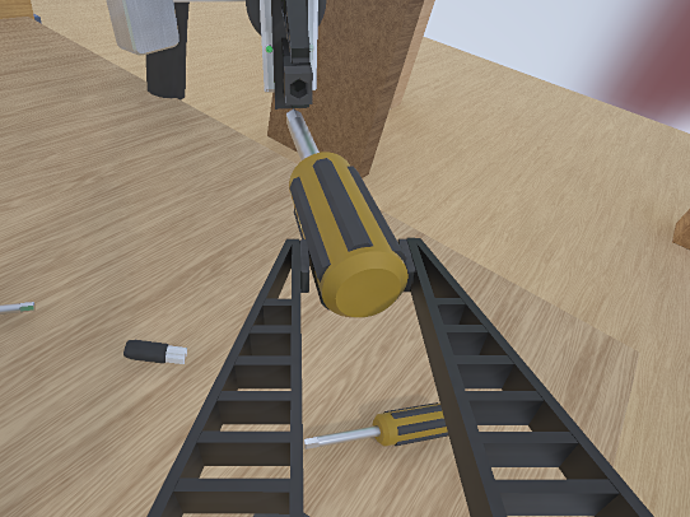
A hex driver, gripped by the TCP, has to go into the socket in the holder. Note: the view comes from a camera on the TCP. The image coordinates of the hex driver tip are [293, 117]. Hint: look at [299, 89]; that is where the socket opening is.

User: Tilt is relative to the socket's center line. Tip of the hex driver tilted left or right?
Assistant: Left

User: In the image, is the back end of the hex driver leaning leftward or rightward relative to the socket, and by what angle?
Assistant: Rightward, 6°

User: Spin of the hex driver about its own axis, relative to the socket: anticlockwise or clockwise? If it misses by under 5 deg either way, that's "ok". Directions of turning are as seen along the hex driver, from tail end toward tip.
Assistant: ok

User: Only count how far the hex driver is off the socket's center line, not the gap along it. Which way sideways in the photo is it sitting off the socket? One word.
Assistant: left

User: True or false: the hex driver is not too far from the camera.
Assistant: False

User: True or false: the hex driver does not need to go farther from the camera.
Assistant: True
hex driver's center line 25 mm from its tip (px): [303, 140]
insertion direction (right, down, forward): [-0.04, -0.67, 0.74]
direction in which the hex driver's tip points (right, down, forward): [-0.15, -0.66, 0.74]
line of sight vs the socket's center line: 19 deg
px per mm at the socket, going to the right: 2.3
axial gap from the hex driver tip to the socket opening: 0.5 mm
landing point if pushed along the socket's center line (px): [293, 116]
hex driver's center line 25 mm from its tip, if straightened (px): [296, 141]
